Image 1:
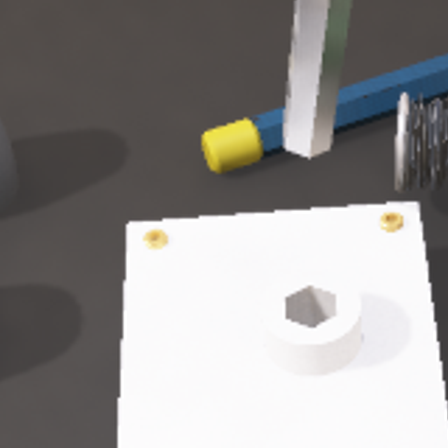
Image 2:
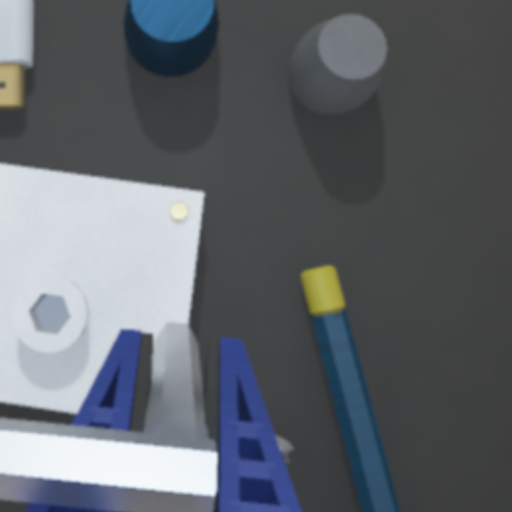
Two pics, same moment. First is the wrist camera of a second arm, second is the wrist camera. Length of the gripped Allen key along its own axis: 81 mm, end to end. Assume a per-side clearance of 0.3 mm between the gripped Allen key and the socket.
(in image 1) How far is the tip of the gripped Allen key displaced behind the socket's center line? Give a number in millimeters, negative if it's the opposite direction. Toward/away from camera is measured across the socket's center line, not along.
29.5

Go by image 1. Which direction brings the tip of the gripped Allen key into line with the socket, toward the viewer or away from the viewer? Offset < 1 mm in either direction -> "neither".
toward

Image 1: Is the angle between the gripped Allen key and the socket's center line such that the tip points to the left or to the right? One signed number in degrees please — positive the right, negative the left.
-9

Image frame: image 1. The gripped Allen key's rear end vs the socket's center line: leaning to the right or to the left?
right

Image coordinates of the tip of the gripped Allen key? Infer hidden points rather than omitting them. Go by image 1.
(306, 142)

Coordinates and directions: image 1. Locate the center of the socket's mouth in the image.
(310, 306)

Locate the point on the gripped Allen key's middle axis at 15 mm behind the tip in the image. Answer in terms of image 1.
(314, 71)

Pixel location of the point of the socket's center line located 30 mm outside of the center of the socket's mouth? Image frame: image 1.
(299, 171)

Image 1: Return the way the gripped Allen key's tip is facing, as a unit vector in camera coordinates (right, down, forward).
[-0.11, 0.56, 0.82]

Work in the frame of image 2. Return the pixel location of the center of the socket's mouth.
(49, 313)

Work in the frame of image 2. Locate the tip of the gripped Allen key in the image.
(176, 340)

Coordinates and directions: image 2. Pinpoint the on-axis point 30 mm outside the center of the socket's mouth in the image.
(30, 317)

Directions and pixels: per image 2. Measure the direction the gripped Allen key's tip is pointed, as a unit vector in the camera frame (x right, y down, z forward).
[0.05, 0.10, 0.99]

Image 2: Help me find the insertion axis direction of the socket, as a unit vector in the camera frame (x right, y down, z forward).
[0.02, 0.25, 0.97]

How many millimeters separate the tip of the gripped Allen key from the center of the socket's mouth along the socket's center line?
10.1 mm

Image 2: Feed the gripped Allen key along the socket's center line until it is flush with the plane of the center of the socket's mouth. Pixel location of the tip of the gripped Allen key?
(175, 338)

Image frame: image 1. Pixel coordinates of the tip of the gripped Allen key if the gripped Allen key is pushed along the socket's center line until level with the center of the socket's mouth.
(309, 186)
